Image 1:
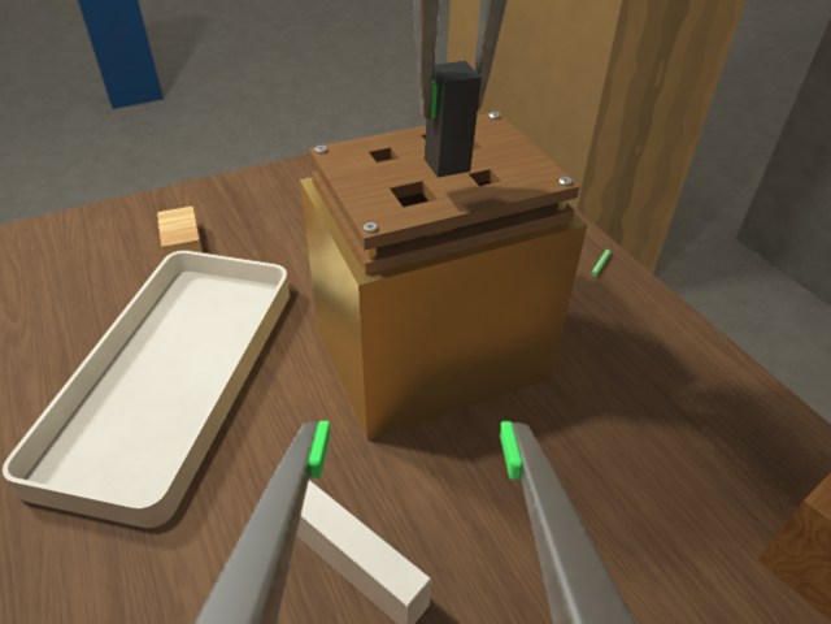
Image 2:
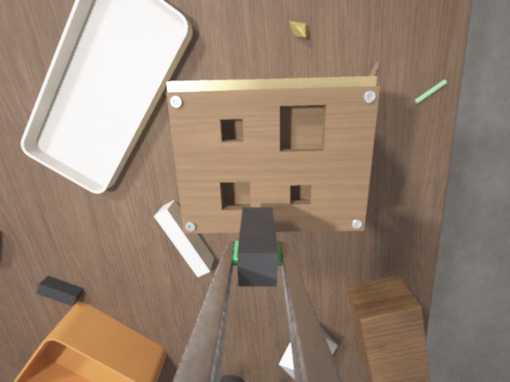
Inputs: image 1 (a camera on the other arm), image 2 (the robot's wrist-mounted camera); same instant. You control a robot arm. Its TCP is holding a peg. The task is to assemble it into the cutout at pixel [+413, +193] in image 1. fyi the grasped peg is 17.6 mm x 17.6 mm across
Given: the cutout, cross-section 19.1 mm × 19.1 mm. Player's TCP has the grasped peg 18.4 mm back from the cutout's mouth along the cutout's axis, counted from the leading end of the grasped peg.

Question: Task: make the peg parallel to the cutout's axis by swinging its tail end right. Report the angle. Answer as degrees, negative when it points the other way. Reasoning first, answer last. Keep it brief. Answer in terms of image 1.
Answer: Tip at (447, 165)
30 mm back along its center line: (452, 109)
If it were straight, that would be at (450, 108)
The difference has a component of 1.7 px right
At about 2.16 px/mm, that's 1.7 / 2.16 = 0.8 mm
Its tail end leans asin(0.8 / 30) = 2° that way, so its tip points left
Answer: -2
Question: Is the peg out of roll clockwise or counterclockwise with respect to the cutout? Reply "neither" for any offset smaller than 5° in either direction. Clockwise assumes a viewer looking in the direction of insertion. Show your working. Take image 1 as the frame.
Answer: Across its tip, its midline runs from (430, 168) to (463, 162)
Matched to the cutout, that would run from (431, 168) to (463, 162)
So it's rolled about 2° clockwise
Answer: neither
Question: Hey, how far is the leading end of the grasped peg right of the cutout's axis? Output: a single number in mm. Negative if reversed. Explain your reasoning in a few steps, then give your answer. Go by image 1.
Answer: Tip at (447, 165), cutout at (413, 193)
Gap along the axis ≈ 18.4 mm
Pushed straight in, it lands at (445, 197)
Its miss has a component of 32.5 px right
Scale that way ≈ 1.94 px/mm
Offset = 32.5 / 1.94 = 16.8 mm
Answer: 16.8
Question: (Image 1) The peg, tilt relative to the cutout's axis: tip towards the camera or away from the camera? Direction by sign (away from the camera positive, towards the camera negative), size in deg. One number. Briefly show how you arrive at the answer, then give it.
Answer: If it were straight, the peg would be seen about 59° from end-on
It's seen about 58° from end-on
Its tail end leans 59 - 58 = 1° towards the camera, so its tip points away from the camera
Answer: 1
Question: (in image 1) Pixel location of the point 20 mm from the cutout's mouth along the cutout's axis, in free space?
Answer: (413, 159)
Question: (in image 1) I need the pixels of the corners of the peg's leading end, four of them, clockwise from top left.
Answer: (424, 159), (456, 153), (470, 171), (437, 177)
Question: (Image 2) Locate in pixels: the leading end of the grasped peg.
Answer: (257, 220)
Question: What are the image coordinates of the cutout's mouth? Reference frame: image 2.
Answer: (235, 196)
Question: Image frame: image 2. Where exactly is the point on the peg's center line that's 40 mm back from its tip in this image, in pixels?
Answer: (257, 259)
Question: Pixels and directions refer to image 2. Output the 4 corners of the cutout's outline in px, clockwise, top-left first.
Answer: (219, 182), (249, 181), (250, 209), (221, 210)
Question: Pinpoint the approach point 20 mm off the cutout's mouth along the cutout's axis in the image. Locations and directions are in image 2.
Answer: (232, 208)
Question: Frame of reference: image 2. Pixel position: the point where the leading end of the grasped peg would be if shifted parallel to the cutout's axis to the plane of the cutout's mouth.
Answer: (258, 208)
